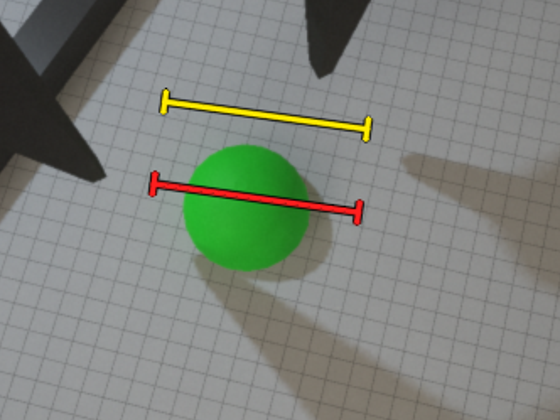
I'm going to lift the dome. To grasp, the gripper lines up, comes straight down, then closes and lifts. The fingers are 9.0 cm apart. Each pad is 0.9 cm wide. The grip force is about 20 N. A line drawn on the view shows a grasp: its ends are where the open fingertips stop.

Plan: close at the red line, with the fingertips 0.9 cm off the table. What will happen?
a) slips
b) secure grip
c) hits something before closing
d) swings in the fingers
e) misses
b
